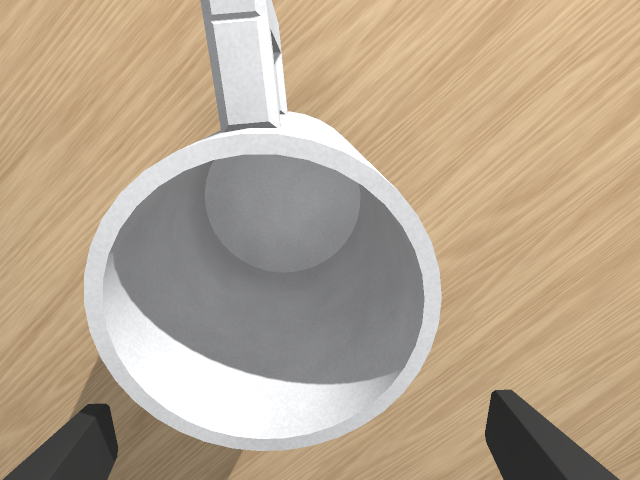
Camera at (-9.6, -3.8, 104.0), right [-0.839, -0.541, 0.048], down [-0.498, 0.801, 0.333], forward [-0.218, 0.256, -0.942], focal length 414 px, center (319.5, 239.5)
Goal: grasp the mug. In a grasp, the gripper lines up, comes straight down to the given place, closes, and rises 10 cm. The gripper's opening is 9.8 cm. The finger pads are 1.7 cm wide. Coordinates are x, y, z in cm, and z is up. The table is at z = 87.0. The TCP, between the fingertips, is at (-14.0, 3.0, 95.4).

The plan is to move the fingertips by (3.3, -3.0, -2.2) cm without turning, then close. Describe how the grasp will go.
It's held firmly, and lifts cleanly.
